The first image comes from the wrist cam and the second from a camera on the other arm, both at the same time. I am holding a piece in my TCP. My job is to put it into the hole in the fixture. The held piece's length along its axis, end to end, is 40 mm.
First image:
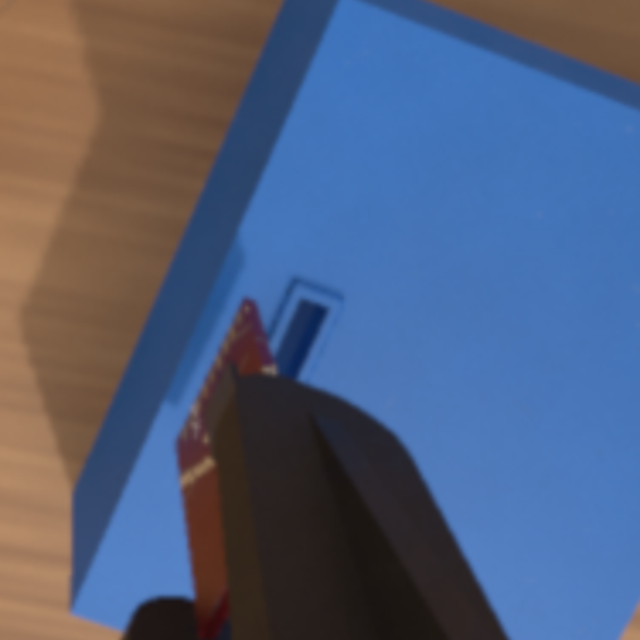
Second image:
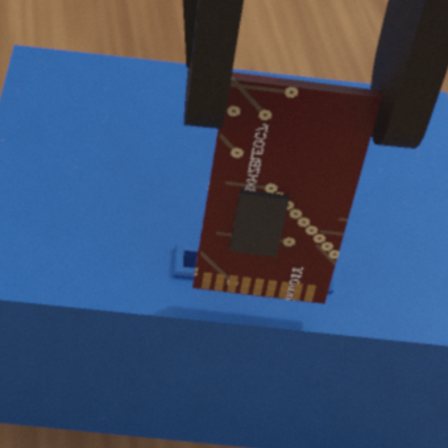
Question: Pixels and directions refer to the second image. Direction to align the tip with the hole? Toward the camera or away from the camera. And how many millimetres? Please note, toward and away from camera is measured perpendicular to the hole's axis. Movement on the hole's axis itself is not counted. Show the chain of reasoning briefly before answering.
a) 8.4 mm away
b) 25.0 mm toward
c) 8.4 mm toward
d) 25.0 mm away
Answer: The second image: tip at (258, 293), hole at (253, 265)
The first image: tip at (214, 372), hole at (278, 384)
Let g be the gap along the axis, d the offset away from the second image's camera, and s the offset to the right in the second image
s ≈ 1.6 mm
In the second image it looks -4.0 mm out along the axis: 0.72 g + 0.7 d = -4.0
In the first image it looks -6.9 mm across the axis (right is positive): 0.68 d - 0.73 s = -6.9
Solving: g = 2.6 mm, d = -8.4 mm
Answer: a

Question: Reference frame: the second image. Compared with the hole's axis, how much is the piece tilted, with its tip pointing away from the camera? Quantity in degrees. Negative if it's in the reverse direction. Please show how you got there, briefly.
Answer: If it were straight, the piece would be seen about 45° from end-on
It's seen about 45° from end-on
Its rear end leans 45 - 45 = 0°
Answer: 0

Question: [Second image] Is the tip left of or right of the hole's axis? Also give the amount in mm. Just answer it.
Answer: right, 1.6 mm

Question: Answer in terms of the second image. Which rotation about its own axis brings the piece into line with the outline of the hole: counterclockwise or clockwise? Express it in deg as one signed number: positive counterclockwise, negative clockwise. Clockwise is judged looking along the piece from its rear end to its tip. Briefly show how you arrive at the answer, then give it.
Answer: Across its tip, its midline runs from (192, 285) to (324, 301)
Matched to the hole, that would run from (192, 286) to (324, 300)
So it's rolled about 1° clockwise
Answer: +1
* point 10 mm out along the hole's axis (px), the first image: (288, 421)
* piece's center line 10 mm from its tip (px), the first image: (222, 409)
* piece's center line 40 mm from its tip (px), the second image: (303, 86)
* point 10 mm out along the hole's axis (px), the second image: (263, 221)
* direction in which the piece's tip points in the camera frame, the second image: [-0.10, 0.74, 0.67]
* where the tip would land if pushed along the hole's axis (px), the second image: (256, 304)
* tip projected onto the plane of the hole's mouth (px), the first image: (213, 363)

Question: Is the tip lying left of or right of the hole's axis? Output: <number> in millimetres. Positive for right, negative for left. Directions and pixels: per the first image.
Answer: -7.1

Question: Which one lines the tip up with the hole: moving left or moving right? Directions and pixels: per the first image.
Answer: right

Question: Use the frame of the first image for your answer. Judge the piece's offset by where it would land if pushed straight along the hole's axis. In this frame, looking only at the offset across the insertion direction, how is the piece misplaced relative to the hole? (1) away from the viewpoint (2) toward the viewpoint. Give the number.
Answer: 2

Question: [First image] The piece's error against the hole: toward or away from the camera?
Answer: Toward
